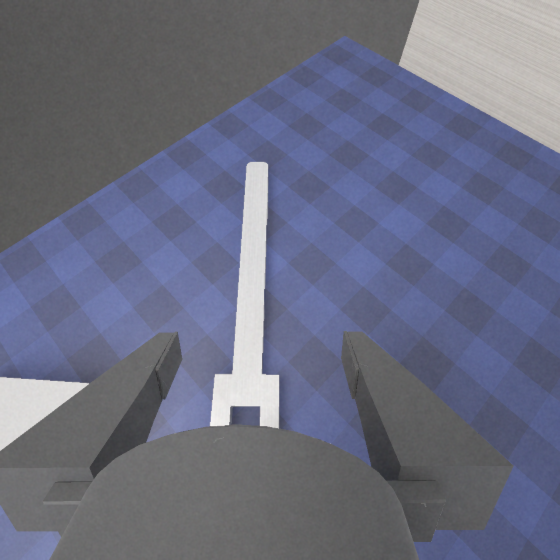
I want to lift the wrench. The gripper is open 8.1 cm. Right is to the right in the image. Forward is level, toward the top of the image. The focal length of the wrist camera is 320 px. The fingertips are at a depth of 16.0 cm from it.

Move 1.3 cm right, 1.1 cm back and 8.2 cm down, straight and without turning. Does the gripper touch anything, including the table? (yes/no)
yes

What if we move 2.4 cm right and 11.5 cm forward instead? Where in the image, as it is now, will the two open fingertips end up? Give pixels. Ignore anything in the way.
[240, 169] and [365, 168]

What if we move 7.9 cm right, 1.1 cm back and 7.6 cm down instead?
[322, 385] and [438, 385]
